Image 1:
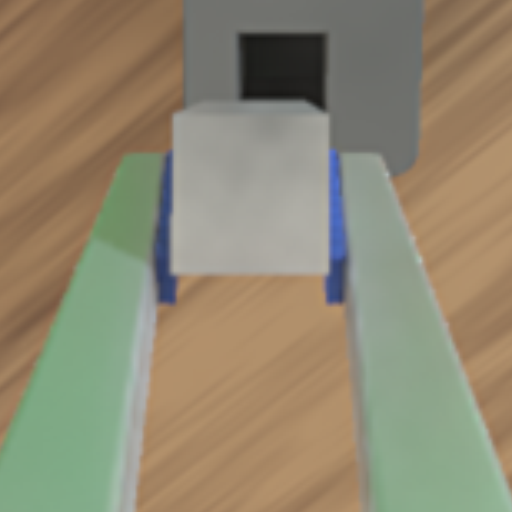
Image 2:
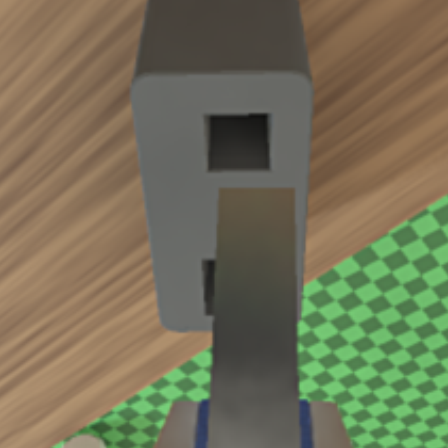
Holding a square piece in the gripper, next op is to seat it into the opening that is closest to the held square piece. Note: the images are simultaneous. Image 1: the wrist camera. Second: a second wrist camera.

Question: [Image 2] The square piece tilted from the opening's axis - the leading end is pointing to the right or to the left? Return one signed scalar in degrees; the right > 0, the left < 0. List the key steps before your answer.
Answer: Leading end at [256, 210]
50 mm back along its center line: [254, 404]
If it were straight, that would be at [264, 368]
The difference has a component of 10.3 px to the left
At about 4.93 px/mm, that's 10.3 / 4.93 = 2.1 mm
Its tail end leans asin(2.1 / 50) = 2° that way, so its leading end points to the right
=> 2
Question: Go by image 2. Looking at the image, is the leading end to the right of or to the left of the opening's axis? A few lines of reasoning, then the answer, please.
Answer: Leading end at [256, 210], opening at [239, 143]
Gap along the axis ≈ 35.5 mm
Pushed straight in, it lands at [253, 131]
Its miss has a component of 14.6 px to the right
Scale that way ≈ 3.58 px/mm
Offset = 14.6 / 3.58 = 4.1 mm
=> right
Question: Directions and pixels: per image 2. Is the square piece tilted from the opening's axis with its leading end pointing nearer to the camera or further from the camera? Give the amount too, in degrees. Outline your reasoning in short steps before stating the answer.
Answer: If it were straight, the square piece would be seen about 38° from end-on
It's seen about 53° from end-on
Its tail end leans 53 - 38 = 15° further from the camera, so its leading end points nearer to the camera
=> 15° nearer
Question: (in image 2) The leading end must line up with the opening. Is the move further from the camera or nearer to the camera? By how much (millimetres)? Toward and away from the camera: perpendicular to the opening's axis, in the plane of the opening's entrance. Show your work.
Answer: Image 2: leading end at [256, 210], opening at [239, 143]
Image 1: leading end at [254, 151], opening at [281, 76]
Let g be the gap along the axis, d the offset away from image 2's camera, and s the offset to the right in image 2
s ≈ 4.1 mm
In image 2 it looks 16.1 mm out along the axis: 0.54 g + 0.84 d - 0.01 s = 16.1
In image 1 it looks 13.5 mm out along the axis: 0.27 g - 0.96 d + 0.08 s = 13.5
Solving: g = 35.6 mm, d = -3.7 mm
=> 3.7 mm further
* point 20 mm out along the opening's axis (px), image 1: [279, 105]
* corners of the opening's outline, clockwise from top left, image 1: [237, 33], [326, 34], [325, 120], [237, 118]
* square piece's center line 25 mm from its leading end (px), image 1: [253, 161]
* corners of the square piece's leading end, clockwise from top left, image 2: [218, 187], [294, 188], [292, 232], [221, 231]
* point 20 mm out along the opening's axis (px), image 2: [239, 185]
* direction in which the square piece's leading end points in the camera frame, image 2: [0.00, -0.86, 0.52]
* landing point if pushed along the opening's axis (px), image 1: [261, 93]
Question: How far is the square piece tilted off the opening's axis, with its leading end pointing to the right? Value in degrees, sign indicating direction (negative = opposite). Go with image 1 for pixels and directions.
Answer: -1
